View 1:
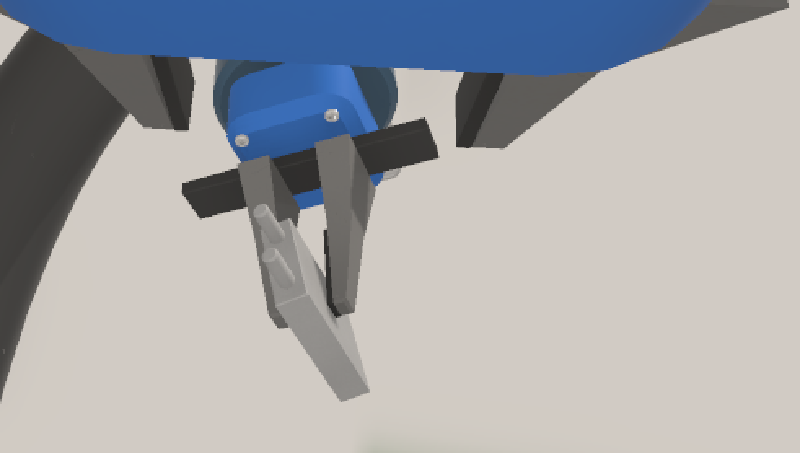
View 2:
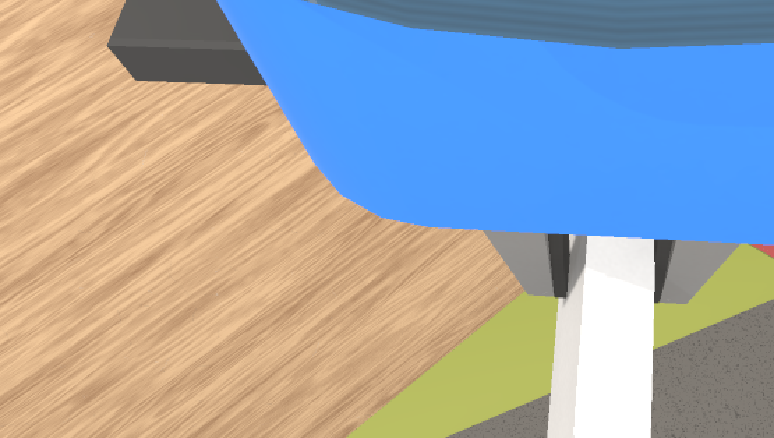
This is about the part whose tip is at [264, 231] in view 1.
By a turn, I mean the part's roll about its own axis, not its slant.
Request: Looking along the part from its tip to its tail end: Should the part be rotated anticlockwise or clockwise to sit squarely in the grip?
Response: Clockwise
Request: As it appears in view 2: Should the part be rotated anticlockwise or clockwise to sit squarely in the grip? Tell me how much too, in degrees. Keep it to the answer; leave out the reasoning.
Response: 10° anticlockwise
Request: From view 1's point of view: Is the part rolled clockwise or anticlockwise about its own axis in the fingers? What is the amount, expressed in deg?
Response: 10° anticlockwise
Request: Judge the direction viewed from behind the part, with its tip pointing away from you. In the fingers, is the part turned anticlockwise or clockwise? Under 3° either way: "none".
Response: Clockwise
